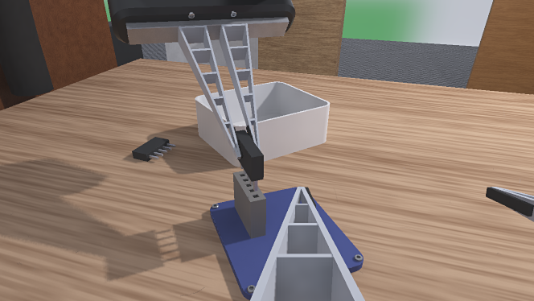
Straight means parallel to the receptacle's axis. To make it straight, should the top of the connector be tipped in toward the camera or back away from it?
It should be tipped 2 degrees back away from the camera.

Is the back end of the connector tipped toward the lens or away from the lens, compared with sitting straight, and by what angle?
Toward the lens, 2°

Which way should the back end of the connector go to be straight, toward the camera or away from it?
Away from the camera, by 2°.
